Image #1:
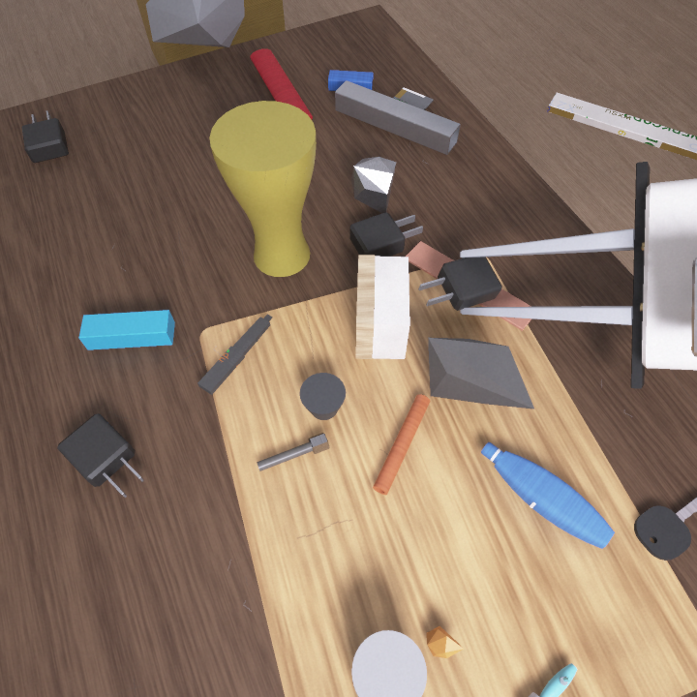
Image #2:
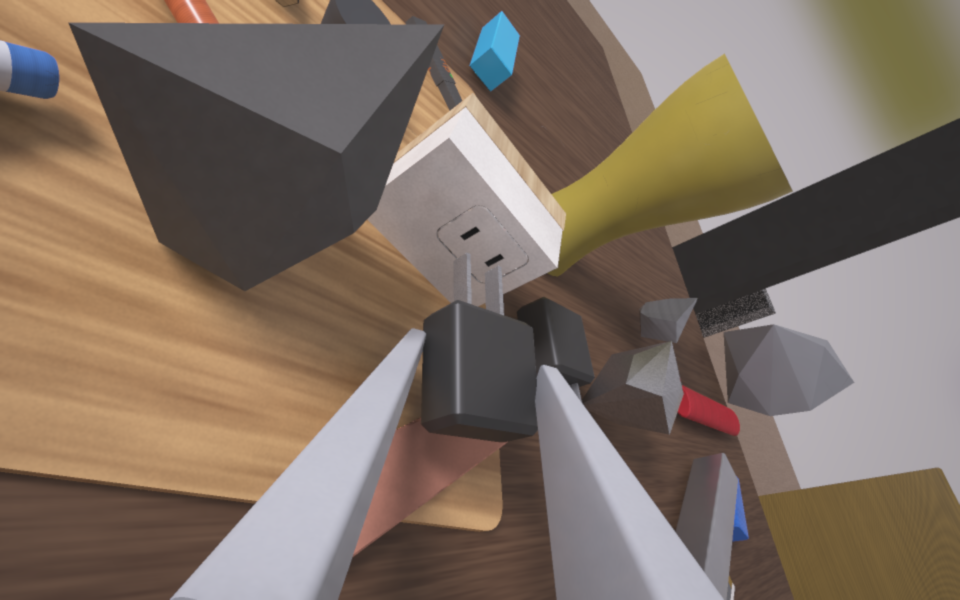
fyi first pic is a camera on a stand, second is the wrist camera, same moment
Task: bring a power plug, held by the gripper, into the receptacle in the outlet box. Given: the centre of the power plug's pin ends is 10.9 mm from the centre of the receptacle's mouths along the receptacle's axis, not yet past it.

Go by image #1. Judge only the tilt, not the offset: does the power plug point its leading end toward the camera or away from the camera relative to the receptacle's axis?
toward
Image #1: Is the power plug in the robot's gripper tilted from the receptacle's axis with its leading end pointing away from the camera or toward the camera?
toward
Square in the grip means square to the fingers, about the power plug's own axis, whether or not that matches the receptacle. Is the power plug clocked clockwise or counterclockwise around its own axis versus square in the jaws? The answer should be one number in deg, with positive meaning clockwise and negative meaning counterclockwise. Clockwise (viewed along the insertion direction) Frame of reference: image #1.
31
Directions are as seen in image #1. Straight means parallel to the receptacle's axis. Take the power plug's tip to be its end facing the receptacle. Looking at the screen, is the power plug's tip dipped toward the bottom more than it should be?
Yes
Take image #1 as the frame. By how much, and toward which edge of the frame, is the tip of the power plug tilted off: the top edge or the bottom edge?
17° toward the bottom edge
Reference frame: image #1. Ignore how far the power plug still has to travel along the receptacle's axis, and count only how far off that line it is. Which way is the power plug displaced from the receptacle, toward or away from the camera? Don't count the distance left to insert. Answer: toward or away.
toward
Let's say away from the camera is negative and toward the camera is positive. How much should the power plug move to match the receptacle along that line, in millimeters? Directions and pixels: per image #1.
-2 mm
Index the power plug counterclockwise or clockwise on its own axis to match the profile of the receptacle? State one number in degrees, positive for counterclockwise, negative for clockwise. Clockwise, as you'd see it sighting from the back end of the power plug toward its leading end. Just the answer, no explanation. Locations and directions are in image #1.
-7
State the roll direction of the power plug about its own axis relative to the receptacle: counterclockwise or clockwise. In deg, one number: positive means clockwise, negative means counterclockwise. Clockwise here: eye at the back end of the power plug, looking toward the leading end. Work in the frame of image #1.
-7
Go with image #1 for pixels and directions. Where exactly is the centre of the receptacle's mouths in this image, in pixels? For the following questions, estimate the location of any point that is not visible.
(406, 295)
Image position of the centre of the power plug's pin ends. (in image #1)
(423, 295)
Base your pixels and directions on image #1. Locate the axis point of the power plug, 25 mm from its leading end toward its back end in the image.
(455, 285)
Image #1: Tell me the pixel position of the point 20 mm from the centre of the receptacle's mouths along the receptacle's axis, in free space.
(436, 296)
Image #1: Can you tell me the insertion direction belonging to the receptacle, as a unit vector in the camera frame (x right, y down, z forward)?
[-1.00, -0.03, 0.02]
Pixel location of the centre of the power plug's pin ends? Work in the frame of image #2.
(477, 263)
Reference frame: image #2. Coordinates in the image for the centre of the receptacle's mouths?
(482, 247)
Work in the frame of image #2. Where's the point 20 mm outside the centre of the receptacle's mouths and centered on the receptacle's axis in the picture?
(469, 286)
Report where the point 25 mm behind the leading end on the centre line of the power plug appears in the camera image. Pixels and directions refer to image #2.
(479, 338)
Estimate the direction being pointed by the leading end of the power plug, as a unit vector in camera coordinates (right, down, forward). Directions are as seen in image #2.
[-0.03, -0.90, 0.43]
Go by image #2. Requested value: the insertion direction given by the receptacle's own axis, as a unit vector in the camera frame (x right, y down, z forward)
[0.19, -0.66, 0.73]
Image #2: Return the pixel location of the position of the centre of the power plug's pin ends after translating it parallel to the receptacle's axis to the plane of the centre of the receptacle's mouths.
(484, 242)
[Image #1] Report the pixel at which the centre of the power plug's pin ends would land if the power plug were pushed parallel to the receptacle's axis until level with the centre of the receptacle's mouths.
(407, 295)
